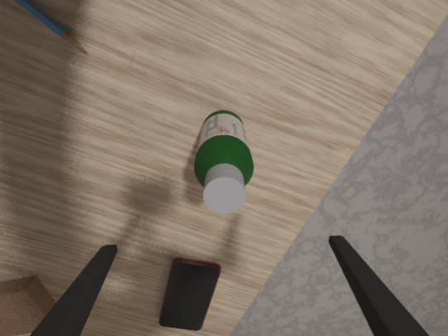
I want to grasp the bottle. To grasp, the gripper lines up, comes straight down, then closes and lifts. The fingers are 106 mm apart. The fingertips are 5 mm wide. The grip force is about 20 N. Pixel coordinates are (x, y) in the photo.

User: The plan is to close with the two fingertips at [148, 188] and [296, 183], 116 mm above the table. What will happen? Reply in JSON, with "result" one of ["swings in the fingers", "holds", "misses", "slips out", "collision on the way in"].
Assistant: {"result": "holds"}
